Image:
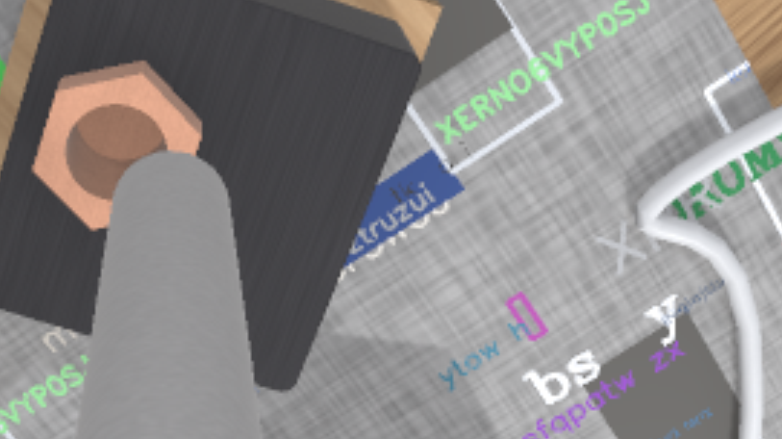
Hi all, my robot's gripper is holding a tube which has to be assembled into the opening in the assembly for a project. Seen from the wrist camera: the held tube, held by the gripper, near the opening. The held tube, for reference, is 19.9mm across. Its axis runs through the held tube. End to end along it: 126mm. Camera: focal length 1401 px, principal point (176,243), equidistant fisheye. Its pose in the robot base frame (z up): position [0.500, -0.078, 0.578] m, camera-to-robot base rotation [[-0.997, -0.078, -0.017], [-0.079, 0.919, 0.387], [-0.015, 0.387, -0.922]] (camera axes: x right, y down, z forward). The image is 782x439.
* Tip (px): (170,207)
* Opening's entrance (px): (116,153)
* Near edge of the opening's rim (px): (121,104)
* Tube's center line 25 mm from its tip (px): (170,252)
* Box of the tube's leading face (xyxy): [112, 151, 229, 263]
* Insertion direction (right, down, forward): [0.01, -0.39, 0.92]
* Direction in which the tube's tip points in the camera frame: [0.00, -0.29, 0.96]
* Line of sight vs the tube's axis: 16°
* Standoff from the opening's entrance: 45.1 mm
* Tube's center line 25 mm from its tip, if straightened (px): (167,267)
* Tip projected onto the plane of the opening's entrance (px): (174,125)
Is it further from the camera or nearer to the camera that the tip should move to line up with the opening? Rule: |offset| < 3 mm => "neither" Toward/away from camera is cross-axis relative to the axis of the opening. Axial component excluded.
Further
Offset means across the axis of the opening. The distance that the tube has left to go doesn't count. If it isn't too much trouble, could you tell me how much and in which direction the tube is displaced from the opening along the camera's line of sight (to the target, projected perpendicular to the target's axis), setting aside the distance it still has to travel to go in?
7.1 mm toward the camera
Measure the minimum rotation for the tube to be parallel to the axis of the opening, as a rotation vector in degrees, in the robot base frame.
[-6, 0, 0]
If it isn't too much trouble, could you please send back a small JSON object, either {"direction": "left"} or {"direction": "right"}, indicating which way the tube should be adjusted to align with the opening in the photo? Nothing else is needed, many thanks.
{"direction": "left"}
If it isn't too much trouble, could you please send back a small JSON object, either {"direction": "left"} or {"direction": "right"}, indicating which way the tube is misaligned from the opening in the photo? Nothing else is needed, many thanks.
{"direction": "right"}
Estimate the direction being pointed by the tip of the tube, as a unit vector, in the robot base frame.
[0.01, 0.10, -1.00]
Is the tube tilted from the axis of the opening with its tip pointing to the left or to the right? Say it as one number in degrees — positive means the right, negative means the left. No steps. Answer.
0
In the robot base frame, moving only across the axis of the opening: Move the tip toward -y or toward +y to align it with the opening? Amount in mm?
6.8 mm +y
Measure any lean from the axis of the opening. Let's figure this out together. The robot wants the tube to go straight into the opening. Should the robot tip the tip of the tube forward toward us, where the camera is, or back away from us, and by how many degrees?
Forward toward us, 6 degrees.
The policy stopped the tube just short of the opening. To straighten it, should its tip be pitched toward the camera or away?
Its tip should be pitched toward the camera.
